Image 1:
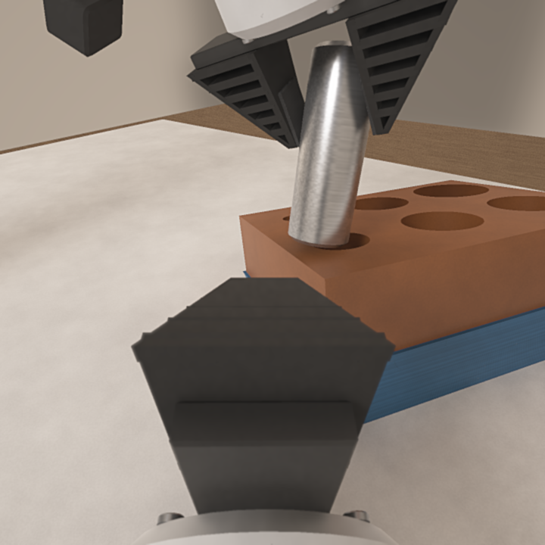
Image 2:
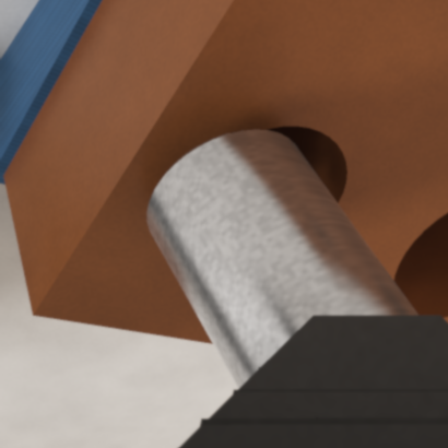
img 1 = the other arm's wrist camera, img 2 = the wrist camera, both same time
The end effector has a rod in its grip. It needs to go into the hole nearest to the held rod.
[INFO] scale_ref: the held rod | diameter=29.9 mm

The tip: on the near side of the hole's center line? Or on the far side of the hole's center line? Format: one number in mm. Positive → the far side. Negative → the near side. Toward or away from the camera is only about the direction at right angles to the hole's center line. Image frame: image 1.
-6
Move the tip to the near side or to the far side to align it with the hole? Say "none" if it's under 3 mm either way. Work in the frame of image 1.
Far side
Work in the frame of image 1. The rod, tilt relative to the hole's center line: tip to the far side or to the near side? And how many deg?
3° to the near side
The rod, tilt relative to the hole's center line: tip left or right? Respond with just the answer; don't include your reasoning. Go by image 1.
Left
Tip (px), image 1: [317, 240]
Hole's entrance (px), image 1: [339, 240]
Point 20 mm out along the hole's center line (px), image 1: [338, 201]
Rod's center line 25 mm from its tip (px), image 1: [325, 189]
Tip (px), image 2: [223, 186]
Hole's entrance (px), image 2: [275, 191]
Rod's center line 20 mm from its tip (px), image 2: [275, 268]
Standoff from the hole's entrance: 3 mm
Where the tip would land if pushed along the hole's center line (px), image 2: [218, 176]
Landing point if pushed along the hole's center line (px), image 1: [317, 245]
